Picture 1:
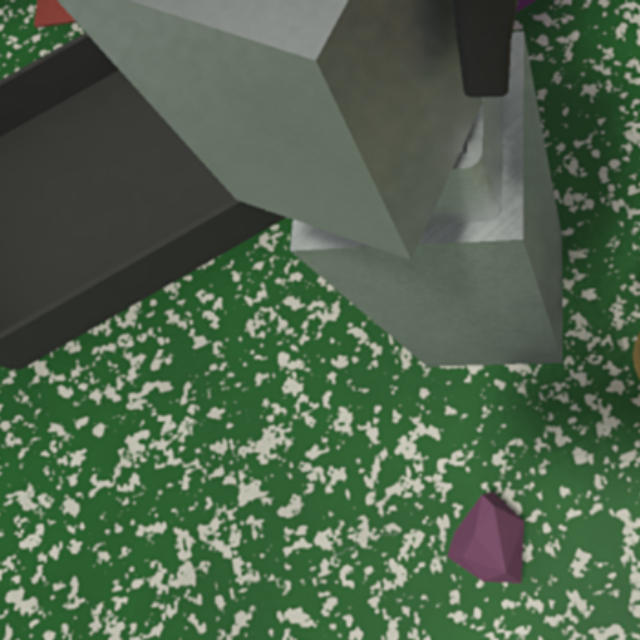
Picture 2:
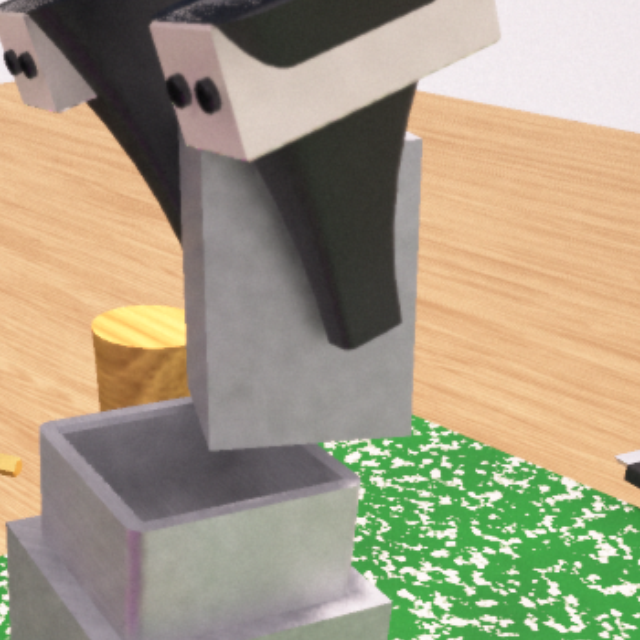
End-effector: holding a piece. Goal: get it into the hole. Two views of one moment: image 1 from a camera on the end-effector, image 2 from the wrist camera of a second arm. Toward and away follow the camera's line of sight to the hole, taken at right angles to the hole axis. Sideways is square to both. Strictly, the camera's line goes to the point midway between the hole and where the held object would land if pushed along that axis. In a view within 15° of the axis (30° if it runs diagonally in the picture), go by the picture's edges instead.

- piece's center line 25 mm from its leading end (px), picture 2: [291, 269]
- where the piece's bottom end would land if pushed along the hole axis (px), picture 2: [289, 432]

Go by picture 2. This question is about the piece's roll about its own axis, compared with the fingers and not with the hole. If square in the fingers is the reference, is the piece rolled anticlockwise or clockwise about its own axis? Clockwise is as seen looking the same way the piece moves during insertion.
clockwise

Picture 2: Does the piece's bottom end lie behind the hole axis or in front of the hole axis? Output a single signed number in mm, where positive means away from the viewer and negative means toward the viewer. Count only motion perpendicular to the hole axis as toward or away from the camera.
10.1

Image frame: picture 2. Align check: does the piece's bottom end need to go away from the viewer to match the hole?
no
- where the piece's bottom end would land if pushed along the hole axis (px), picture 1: [371, 163]
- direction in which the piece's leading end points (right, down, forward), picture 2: [0.05, 0.92, 0.39]
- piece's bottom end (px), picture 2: [291, 409]

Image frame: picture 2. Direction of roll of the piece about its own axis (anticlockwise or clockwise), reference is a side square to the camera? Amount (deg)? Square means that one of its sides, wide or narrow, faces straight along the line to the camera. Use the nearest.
anticlockwise, 11°
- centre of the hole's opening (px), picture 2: [194, 452]
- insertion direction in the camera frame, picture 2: [-0.02, 0.88, 0.47]

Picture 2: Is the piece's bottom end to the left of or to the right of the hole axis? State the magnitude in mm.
right, 16.4 mm

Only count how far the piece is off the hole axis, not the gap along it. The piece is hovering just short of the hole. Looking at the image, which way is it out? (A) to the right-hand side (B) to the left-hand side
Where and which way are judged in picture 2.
A
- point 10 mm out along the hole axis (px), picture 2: [196, 398]

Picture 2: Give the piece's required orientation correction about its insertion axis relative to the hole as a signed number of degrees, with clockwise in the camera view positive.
-20°

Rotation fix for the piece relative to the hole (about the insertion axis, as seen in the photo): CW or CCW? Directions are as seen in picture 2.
CCW

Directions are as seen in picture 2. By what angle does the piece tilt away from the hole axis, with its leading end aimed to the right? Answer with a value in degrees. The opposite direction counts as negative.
4

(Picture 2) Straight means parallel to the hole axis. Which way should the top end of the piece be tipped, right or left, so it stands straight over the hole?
It should be tipped right.
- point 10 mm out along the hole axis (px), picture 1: [355, 36]
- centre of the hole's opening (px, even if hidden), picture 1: [375, 74]

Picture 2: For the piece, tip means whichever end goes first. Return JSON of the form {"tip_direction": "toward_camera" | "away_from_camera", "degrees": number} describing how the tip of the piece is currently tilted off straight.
{"tip_direction": "toward_camera", "degrees": 4}

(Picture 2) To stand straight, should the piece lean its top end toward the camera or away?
toward
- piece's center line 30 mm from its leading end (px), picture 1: [301, 19]
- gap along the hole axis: 4.6 mm
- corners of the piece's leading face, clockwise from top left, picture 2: [187, 385], [362, 373], [411, 436], [209, 451]
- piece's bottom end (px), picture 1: [362, 150]
